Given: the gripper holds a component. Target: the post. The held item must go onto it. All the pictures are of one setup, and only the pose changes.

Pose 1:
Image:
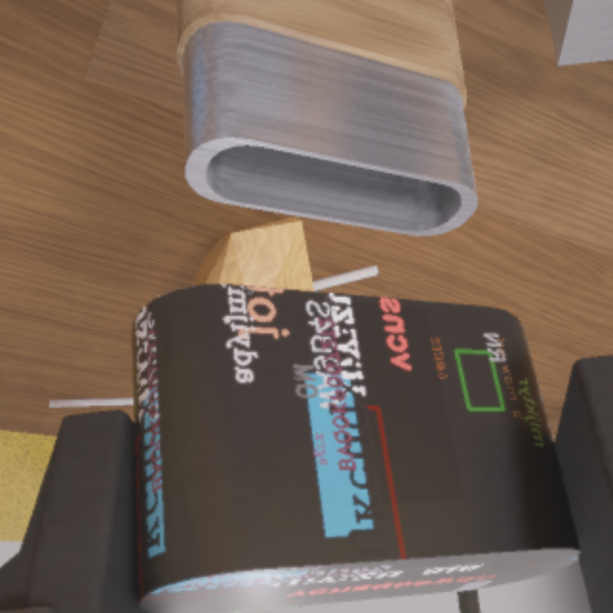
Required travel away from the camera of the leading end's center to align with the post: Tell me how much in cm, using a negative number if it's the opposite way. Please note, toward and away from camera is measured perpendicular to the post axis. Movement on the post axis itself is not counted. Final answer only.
0.88

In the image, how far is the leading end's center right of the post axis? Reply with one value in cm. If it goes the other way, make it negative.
-0.19

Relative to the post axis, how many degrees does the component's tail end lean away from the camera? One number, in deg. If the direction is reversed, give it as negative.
-5.5

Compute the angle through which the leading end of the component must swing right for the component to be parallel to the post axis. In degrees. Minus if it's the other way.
3.4

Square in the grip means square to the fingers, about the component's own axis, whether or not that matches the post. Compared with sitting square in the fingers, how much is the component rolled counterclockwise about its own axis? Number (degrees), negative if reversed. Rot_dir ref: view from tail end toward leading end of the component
-24.8

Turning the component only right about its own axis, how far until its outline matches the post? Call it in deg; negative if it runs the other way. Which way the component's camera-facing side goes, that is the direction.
2.3
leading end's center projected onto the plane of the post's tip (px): (325, 159)
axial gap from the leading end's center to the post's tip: 3.03 cm

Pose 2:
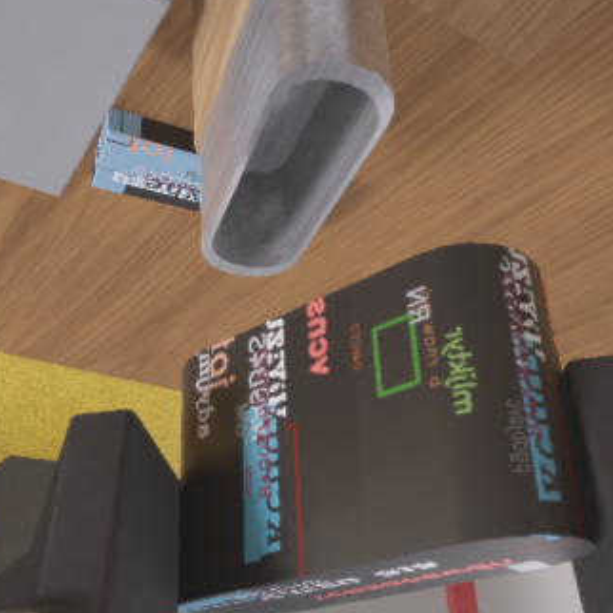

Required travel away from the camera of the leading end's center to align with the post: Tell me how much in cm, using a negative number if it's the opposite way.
-0.15

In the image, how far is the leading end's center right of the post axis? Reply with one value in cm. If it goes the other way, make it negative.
0.75

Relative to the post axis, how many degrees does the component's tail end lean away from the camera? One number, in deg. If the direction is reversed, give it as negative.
-2.3

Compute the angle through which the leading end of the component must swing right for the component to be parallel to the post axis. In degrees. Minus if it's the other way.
-0.9

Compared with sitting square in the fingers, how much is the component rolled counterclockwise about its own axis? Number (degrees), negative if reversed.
30.3

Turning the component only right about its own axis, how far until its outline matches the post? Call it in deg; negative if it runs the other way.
-30.0
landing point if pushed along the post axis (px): (336, 193)
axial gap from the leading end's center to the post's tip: 2.42 cm

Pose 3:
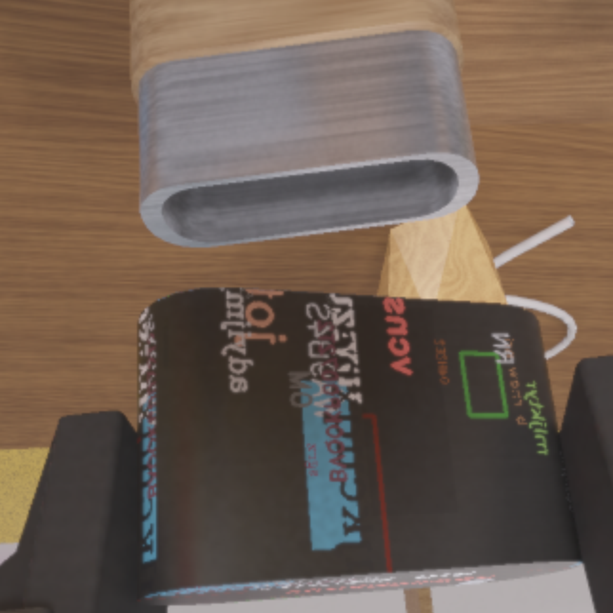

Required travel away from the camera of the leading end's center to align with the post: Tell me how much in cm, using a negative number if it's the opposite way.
0.03

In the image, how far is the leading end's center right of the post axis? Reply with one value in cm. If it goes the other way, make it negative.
0.36

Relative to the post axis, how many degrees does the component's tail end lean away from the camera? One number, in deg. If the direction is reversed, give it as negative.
-0.5

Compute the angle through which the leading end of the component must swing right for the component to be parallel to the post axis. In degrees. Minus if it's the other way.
-0.8

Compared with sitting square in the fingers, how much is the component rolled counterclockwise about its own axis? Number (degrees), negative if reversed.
-20.1

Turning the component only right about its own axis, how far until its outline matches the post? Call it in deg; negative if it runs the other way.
-20.1
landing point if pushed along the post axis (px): (335, 200)
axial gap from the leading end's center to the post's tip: 2.16 cm

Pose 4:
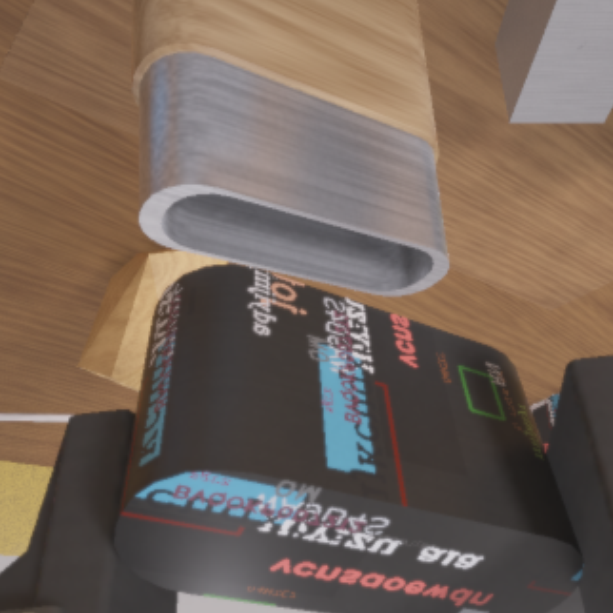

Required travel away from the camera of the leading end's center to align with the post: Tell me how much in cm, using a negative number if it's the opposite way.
-0.19

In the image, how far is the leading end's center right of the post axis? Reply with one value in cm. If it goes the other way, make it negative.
0.44

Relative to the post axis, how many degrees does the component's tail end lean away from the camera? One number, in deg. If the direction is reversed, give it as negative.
-26.1

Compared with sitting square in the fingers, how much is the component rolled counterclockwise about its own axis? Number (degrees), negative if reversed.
-31.3

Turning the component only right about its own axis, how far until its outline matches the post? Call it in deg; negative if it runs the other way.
4.6
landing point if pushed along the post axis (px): (337, 253)
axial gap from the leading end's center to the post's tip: 1.90 cm
